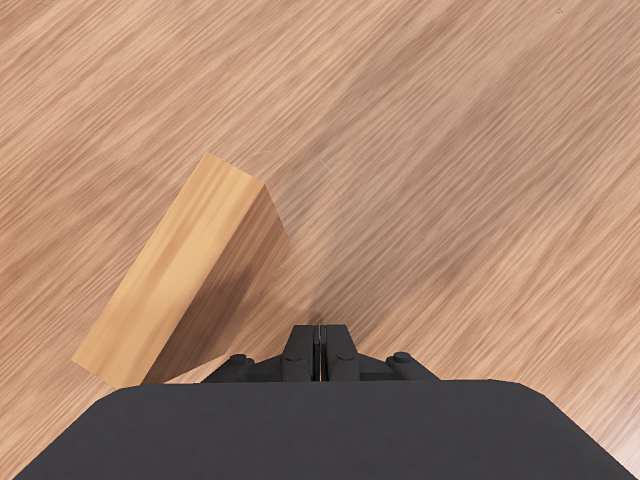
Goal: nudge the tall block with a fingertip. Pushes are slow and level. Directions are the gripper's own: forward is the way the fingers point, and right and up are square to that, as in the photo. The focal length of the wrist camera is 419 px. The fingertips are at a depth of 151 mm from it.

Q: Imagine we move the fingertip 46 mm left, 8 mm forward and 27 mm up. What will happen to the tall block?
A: It slides, and turns clockwise by about 60° (seen from above).

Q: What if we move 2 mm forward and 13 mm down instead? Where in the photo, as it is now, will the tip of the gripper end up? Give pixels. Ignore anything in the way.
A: (320, 381)

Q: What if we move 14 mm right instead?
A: (360, 347)

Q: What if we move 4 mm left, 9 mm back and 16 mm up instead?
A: (309, 312)
